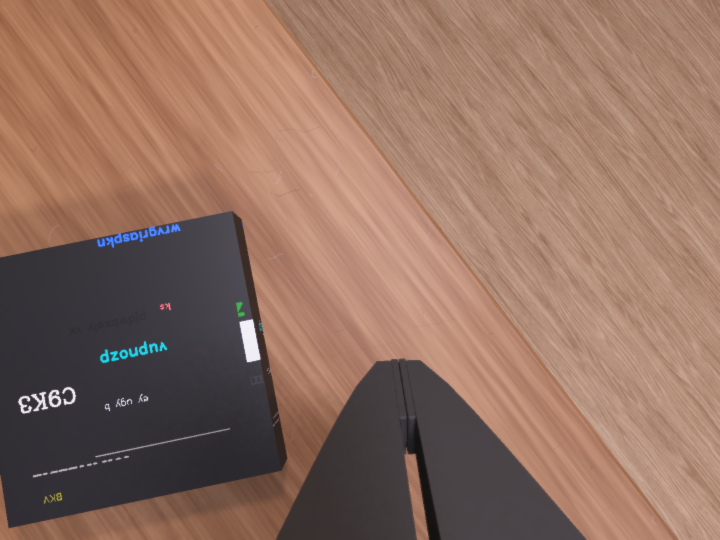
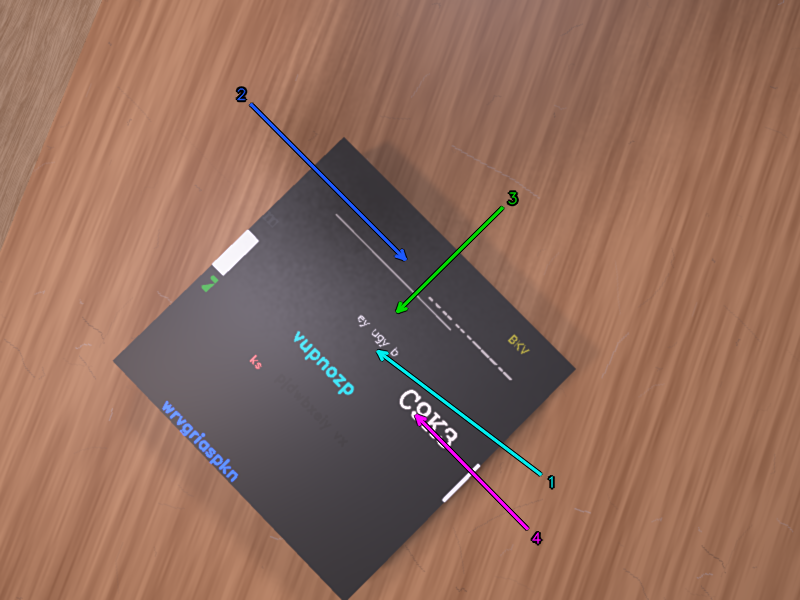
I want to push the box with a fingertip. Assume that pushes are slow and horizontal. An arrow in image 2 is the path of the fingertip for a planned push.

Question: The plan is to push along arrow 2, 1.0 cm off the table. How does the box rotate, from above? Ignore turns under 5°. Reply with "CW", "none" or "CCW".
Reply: CW
